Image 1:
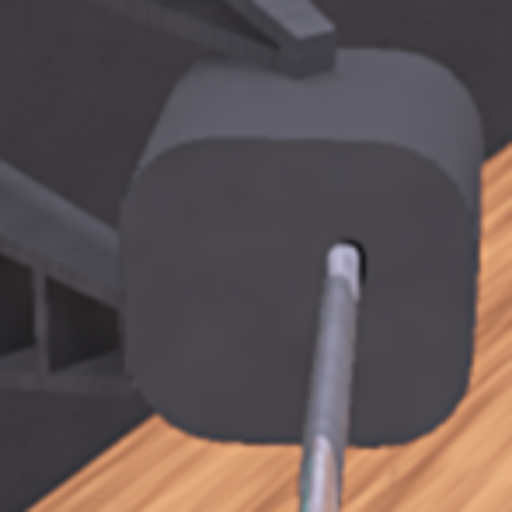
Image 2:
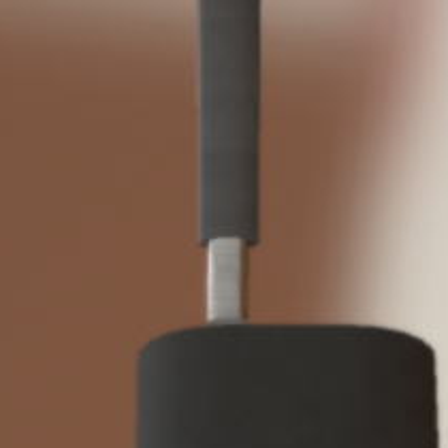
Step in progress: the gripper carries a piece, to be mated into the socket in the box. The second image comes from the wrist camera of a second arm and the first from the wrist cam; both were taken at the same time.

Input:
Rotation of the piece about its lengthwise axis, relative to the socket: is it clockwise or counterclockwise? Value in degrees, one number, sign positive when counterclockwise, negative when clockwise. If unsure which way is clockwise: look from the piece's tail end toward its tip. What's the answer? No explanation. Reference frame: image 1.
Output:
0
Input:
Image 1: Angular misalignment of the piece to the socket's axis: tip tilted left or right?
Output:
left
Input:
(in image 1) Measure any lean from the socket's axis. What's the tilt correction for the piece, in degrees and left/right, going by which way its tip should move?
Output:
2° right
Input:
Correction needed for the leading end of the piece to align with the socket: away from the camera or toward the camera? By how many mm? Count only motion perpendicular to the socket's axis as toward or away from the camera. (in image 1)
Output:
away, 2.8 mm
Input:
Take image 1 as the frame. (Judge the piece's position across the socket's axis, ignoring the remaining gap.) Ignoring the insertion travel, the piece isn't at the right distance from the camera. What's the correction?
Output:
Move it farther from the camera.
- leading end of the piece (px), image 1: x=343, y=268
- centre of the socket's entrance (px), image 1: x=349, y=265
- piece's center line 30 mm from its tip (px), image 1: x=325, y=438
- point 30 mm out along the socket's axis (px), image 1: x=317, y=426
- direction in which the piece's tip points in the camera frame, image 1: [0.00, -0.49, 0.87]
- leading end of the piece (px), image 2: x=228, y=322
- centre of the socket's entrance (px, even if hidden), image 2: x=257, y=397
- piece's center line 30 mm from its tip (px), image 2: x=229, y=58
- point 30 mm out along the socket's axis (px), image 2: x=256, y=119
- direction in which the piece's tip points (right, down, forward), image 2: [0.03, 0.96, -0.29]
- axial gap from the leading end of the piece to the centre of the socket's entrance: 7.9 mm
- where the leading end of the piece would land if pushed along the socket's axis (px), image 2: x=228, y=398
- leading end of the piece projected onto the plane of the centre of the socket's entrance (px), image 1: x=351, y=231
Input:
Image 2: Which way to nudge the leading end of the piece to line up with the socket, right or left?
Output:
right
